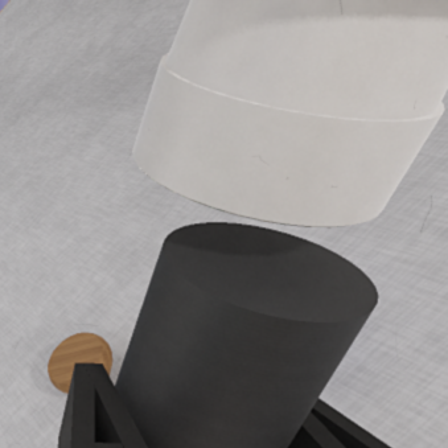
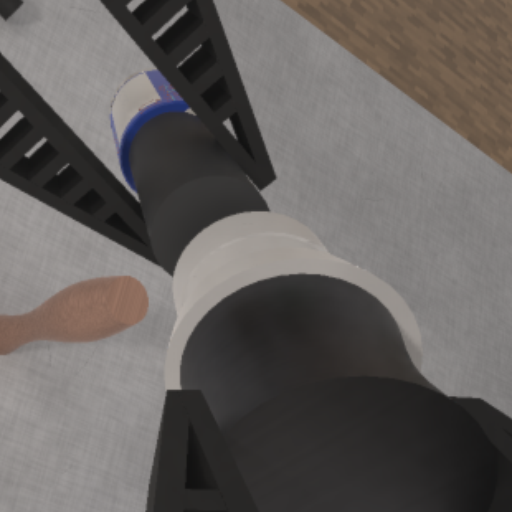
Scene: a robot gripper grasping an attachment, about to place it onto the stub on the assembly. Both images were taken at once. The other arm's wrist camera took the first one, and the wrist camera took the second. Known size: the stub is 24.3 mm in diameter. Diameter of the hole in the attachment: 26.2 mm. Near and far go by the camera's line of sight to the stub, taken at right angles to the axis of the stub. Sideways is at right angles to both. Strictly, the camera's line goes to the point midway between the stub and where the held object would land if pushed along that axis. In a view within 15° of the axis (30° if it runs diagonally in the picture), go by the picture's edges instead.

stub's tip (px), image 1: (264, 265)
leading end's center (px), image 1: (249, 173)
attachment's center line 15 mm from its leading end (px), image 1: (302, 53)
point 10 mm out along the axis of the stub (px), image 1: (298, 192)
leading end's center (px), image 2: (249, 282)
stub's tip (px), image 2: (210, 233)
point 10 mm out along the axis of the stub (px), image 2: (219, 250)
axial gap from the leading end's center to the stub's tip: 8.0 mm
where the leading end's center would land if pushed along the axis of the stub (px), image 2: (241, 267)
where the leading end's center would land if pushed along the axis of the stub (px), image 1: (227, 227)
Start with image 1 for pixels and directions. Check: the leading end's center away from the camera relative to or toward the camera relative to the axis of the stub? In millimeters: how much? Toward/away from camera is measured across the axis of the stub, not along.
away, 8.6 mm
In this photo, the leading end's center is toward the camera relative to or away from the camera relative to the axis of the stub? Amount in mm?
away, 8.6 mm
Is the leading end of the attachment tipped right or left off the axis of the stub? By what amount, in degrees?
left, 2°
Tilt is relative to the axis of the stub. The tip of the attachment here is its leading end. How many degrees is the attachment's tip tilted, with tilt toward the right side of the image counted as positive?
-2°
